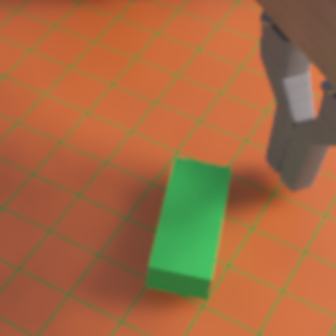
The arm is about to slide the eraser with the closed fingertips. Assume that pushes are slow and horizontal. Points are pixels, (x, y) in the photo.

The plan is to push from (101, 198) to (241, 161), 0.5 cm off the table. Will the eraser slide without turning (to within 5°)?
No.

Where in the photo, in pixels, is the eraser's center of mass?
(190, 225)

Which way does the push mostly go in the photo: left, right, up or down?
right
